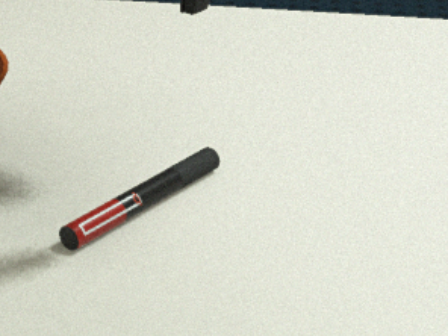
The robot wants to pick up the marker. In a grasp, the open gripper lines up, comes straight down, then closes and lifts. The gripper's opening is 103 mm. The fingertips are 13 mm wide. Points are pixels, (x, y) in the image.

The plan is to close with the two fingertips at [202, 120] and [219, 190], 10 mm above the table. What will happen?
It slips out as the fingers close.
